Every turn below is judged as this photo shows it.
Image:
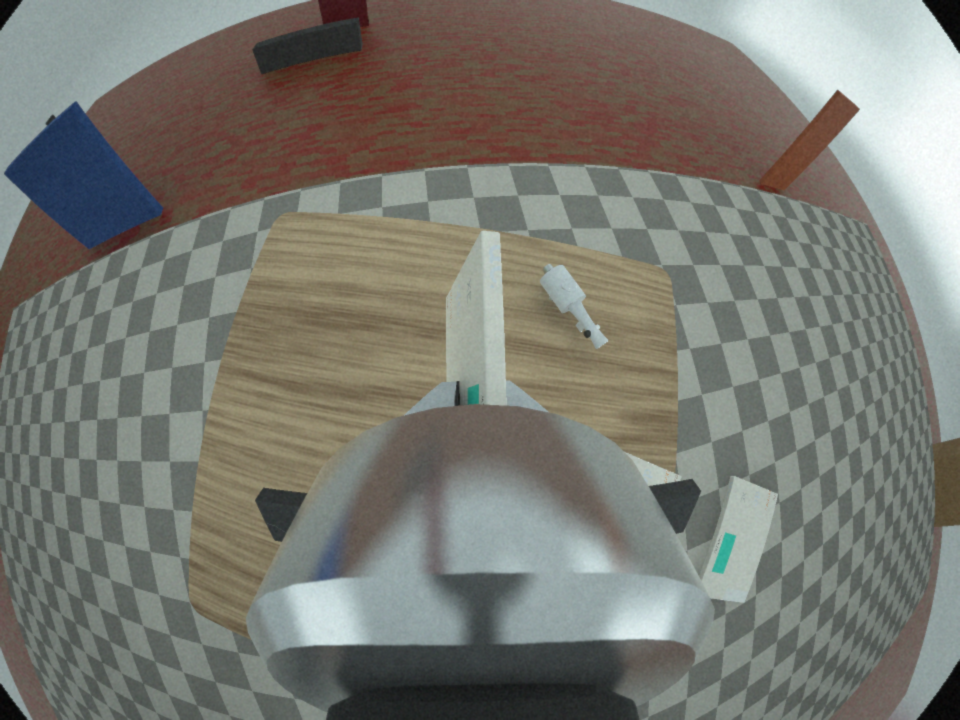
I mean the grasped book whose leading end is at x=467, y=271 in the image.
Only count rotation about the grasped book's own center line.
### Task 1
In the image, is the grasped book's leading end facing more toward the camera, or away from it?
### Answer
Away
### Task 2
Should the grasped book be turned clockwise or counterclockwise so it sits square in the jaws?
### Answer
Counterclockwise
